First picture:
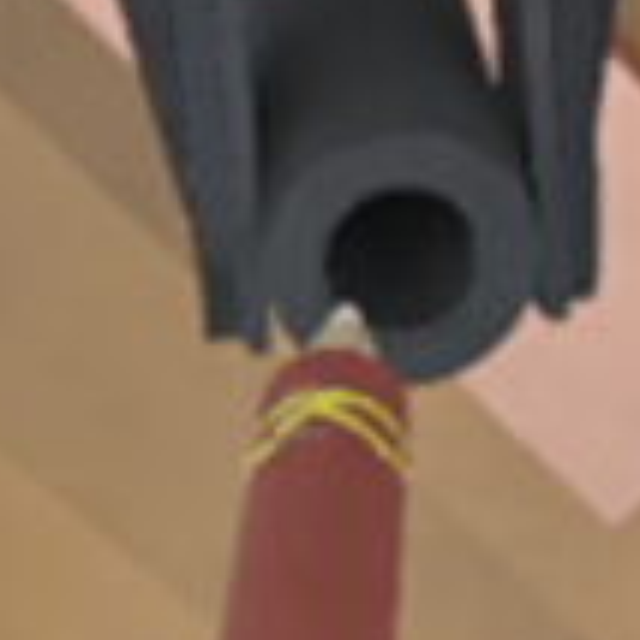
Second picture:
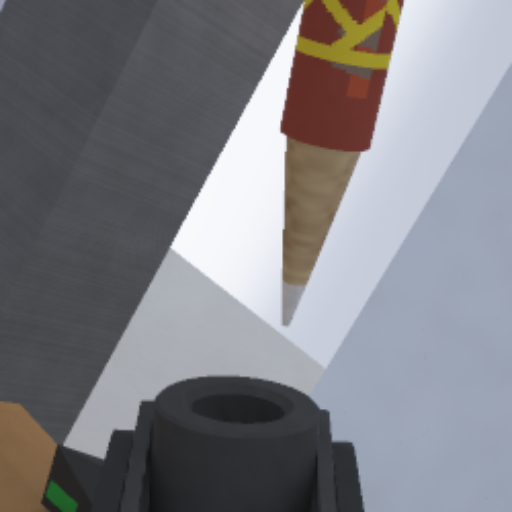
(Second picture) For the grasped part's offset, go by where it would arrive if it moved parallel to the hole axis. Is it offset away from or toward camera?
Toward
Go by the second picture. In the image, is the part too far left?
No
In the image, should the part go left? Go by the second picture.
Yes
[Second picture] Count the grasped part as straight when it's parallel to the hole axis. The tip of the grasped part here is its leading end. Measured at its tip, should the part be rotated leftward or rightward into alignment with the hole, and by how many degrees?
Rightward, 6°
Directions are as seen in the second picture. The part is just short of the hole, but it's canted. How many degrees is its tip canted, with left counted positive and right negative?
+6°
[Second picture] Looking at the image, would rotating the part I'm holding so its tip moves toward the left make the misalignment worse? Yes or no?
Yes
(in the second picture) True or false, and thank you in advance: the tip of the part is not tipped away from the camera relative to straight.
False
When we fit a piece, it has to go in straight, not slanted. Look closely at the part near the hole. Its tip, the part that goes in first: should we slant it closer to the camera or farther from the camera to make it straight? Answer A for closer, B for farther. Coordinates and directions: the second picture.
A
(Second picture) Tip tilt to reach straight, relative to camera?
6° toward the camera.
